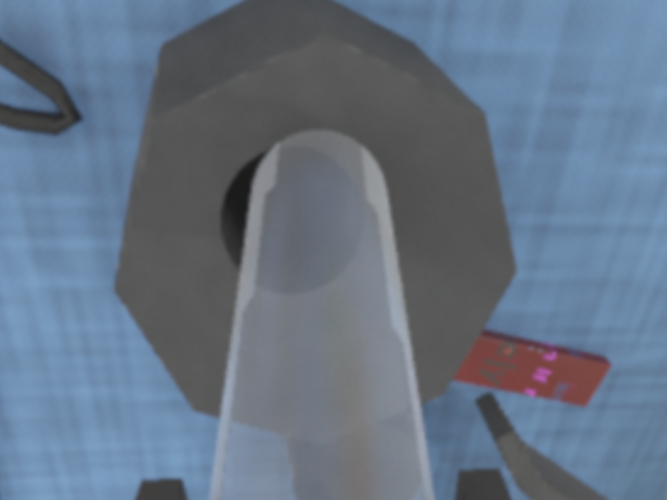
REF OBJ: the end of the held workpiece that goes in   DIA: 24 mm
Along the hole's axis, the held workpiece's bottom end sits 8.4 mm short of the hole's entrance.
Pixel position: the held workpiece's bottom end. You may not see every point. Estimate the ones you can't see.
[319, 202]
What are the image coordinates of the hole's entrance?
[292, 225]
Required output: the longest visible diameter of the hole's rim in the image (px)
149 px
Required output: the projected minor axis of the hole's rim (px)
142 px
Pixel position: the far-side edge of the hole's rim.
[313, 290]
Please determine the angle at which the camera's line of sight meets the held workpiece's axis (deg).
23°
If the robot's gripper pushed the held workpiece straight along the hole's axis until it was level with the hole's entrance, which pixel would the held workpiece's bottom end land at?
[313, 185]
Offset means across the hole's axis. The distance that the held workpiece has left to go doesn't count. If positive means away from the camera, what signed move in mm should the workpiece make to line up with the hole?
+6 mm
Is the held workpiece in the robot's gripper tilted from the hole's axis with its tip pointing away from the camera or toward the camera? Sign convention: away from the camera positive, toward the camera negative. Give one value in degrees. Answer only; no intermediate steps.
-1
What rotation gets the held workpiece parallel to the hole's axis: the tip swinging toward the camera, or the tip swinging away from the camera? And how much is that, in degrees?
Away, 1°
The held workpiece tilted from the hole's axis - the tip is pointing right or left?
Right
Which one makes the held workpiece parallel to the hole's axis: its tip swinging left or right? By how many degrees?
Left, 8°
